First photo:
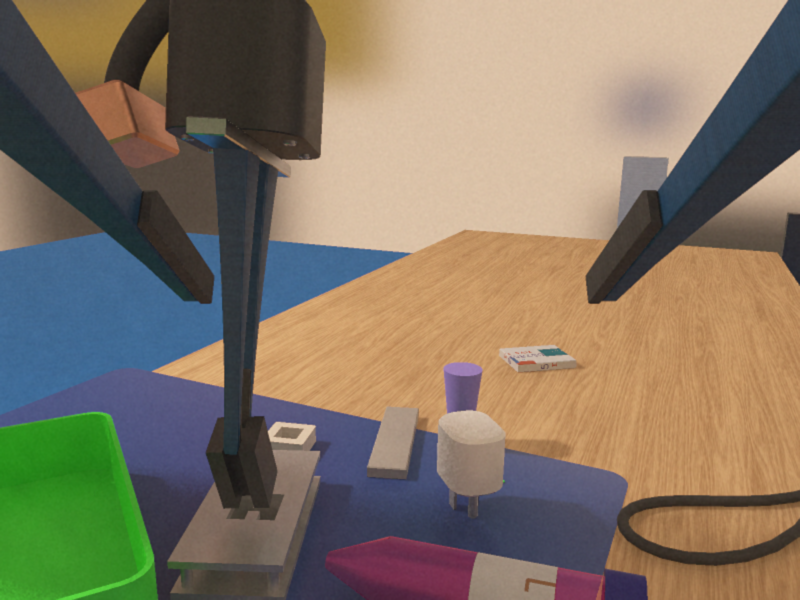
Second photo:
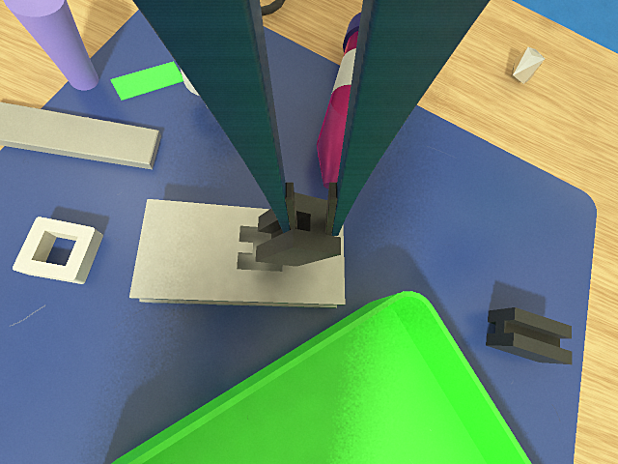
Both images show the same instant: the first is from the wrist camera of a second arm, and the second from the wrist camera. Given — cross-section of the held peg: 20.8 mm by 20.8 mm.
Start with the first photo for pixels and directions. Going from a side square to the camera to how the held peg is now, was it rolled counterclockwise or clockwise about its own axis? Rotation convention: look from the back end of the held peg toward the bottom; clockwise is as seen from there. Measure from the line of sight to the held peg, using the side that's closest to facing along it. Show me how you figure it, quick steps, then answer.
Across its bottom, its midline runs from (228, 490) to (273, 489)
Square to the camera, that would run from (228, 497) to (273, 481)
So it's rolled about 23° clockwise
Final answer: clockwise
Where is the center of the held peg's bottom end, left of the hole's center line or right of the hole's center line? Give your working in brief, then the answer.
Bottom at (251, 489), hole at (256, 506)
Gap along the axis ≈ 12.8 mm
Pushed straight in, it lands at (252, 514)
Its miss has a component of 4.2 px left
Scale that way ≈ 2.21 px/mm
Offset = 4.2 / 2.21 = 1.9 mm
Final answer: left
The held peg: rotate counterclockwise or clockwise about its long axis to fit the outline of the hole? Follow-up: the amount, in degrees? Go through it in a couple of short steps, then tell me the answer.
Across its bottom, its midline runs from (228, 490) to (273, 489)
Matched to the hole, that would run from (228, 490) to (273, 489)
So it's rolled about 0°
Final answer: 0 degrees
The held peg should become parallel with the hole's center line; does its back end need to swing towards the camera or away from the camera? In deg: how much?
away, 18 degrees
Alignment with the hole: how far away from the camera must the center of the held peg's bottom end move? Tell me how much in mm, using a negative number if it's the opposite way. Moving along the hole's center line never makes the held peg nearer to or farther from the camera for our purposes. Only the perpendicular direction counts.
6.7
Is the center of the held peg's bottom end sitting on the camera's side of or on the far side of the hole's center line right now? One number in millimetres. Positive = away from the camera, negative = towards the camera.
-6.7
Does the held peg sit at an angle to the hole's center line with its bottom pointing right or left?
right
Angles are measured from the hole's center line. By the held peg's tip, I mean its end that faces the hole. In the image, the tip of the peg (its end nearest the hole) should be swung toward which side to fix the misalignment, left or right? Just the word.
left
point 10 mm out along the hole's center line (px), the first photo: (255, 487)
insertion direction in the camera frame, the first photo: [-0.01, 0.97, 0.25]
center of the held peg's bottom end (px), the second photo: (277, 242)
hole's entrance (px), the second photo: (261, 248)
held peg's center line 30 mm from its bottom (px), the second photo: (310, 227)
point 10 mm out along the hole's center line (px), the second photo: (262, 242)
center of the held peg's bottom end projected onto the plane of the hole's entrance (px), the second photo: (275, 249)
